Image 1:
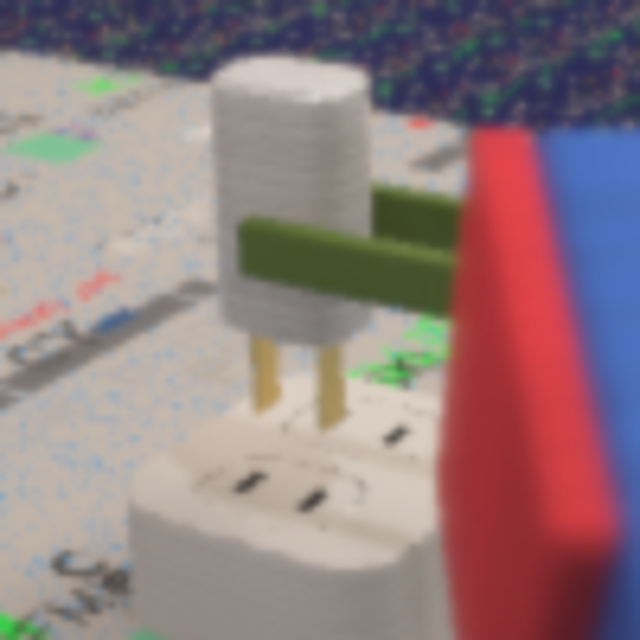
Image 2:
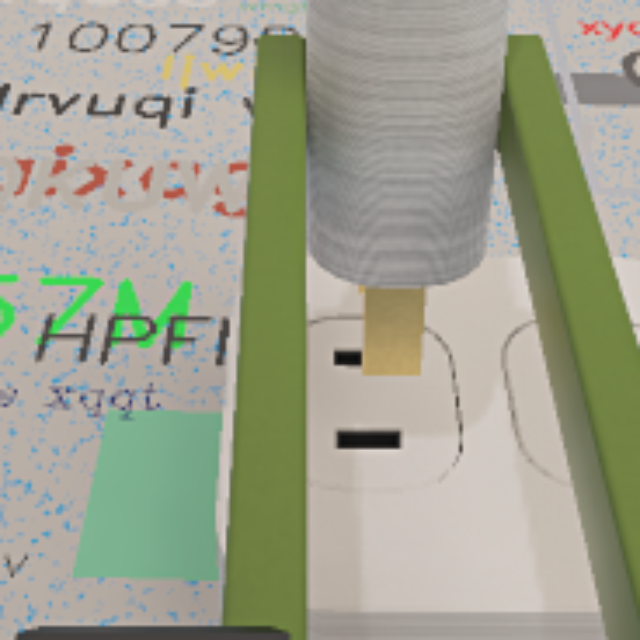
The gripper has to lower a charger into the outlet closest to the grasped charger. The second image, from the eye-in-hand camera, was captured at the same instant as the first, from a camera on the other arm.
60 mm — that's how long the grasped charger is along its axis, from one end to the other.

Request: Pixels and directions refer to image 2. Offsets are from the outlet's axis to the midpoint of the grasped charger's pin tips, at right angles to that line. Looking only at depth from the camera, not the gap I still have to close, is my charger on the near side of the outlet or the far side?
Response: It's on the near side.

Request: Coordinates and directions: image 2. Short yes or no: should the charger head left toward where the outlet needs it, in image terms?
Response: Yes

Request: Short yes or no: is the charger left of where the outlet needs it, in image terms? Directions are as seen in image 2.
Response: No
